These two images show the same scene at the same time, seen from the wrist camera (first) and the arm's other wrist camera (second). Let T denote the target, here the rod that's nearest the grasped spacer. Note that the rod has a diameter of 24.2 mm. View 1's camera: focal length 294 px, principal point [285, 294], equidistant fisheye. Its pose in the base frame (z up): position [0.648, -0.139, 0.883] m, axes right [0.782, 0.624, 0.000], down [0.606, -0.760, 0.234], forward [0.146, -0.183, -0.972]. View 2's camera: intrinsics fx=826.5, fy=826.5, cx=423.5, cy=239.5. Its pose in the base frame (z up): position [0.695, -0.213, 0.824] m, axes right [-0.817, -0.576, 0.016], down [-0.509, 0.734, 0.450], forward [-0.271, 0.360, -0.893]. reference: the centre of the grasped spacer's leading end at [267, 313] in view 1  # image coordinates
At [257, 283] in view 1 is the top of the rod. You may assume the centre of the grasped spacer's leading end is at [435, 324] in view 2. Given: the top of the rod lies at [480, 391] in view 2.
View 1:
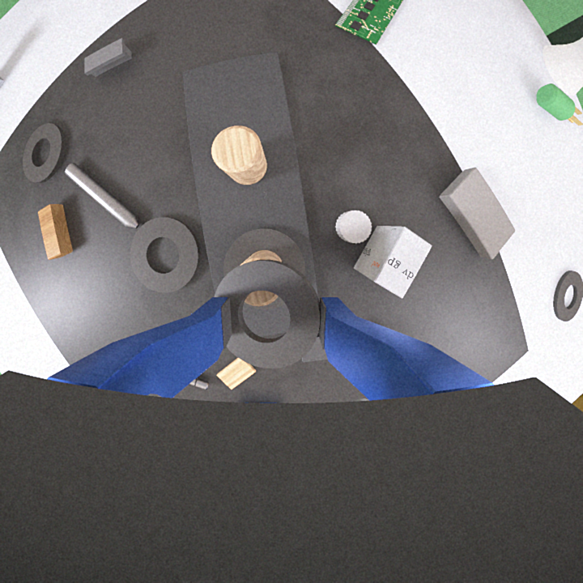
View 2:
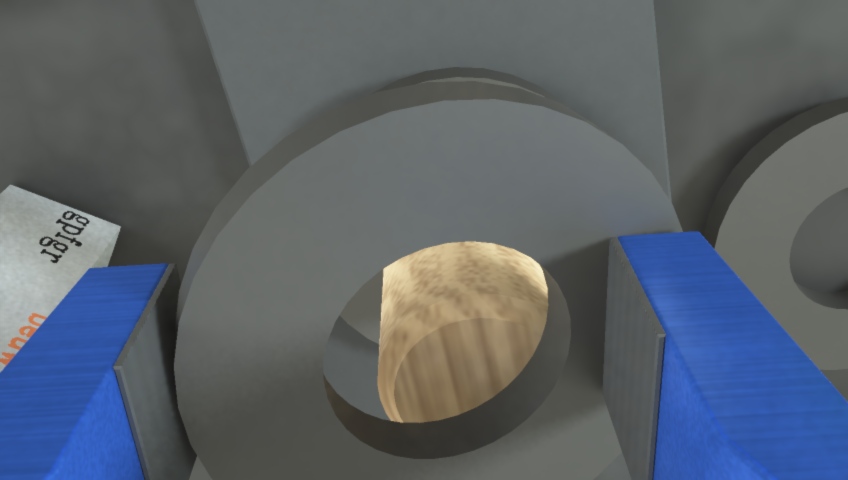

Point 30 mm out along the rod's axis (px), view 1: [250, 298]
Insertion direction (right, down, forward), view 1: [0.00, -0.23, 0.97]
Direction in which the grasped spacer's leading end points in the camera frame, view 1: [0.23, -0.22, 0.95]
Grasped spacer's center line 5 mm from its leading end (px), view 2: [448, 351]
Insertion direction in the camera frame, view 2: [-0.02, -0.45, 0.89]
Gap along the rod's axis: 6.1 mm
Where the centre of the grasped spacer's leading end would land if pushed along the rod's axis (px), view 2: [433, 294]
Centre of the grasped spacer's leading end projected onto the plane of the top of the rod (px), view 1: [267, 310]
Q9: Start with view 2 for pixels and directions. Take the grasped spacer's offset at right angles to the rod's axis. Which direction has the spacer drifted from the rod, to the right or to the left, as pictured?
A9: It has drifted to the left.
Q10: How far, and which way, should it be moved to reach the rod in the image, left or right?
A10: 4.2 mm right
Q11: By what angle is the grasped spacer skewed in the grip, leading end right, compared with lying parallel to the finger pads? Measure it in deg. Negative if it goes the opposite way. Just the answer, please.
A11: -14
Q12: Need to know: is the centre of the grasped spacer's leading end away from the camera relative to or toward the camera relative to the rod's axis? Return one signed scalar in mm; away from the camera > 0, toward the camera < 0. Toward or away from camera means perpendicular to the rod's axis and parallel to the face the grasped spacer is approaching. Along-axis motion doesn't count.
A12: -13.6
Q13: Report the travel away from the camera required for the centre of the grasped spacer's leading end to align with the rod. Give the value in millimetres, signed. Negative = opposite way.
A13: 13.6
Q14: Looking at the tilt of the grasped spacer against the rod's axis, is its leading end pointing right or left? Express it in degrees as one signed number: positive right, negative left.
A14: -14
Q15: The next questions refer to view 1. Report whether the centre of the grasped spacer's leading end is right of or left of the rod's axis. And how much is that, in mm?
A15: Right, 4.7 mm
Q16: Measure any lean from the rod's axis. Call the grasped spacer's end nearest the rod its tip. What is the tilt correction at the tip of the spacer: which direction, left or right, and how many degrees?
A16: Left, 14°
